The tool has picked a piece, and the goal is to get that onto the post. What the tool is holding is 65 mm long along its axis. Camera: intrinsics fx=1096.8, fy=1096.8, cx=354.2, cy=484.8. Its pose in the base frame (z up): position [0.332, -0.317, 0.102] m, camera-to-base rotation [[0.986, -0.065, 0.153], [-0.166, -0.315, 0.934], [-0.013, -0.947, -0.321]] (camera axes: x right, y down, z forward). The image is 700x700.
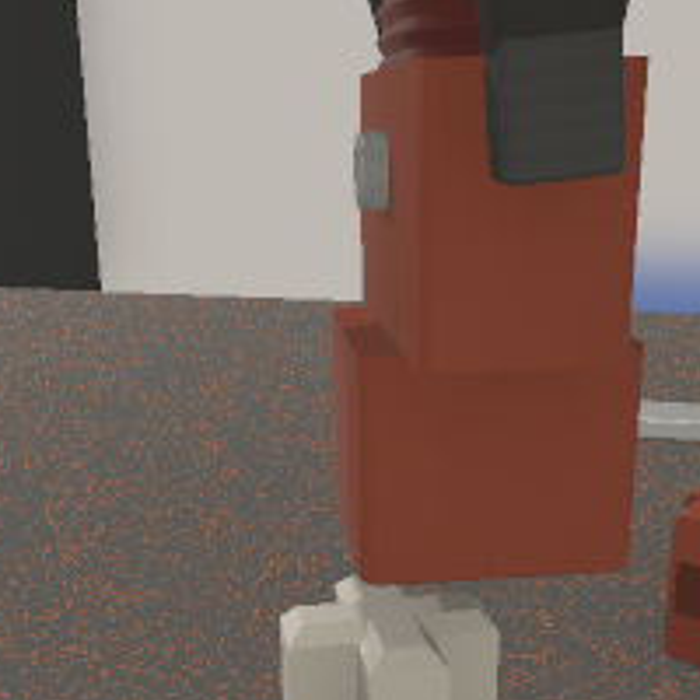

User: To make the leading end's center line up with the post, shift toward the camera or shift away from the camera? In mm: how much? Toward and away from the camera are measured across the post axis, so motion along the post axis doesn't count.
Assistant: toward, 6.3 mm
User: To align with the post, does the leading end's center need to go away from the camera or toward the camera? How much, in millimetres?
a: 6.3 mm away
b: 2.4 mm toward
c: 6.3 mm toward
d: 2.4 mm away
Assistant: c
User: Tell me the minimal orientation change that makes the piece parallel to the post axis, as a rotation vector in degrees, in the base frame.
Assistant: [0, 0, 0]
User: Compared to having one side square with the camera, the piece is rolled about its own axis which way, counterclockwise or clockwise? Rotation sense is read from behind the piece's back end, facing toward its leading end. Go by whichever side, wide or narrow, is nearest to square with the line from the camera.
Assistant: counterclockwise
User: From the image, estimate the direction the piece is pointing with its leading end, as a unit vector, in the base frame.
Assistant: [0.00, 0.00, -1.00]
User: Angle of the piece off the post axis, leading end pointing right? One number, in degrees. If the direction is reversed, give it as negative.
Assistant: 0
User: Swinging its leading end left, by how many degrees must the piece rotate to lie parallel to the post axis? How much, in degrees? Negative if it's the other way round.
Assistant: 0
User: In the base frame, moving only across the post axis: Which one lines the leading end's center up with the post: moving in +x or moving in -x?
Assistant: -x
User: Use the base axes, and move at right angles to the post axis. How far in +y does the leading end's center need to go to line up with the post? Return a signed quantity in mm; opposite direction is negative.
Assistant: -3.9
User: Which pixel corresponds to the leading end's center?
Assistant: [469, 530]
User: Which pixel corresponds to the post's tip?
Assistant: [387, 607]
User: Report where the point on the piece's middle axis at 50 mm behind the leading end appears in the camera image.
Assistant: [479, 89]
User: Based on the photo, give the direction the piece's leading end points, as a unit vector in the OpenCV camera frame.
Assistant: [0.01, 0.95, 0.32]
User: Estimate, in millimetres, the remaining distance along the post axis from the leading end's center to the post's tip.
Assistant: 7.5 mm
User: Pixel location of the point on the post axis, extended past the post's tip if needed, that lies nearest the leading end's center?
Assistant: [387, 549]
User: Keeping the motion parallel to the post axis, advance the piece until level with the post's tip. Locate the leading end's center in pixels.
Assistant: [468, 587]
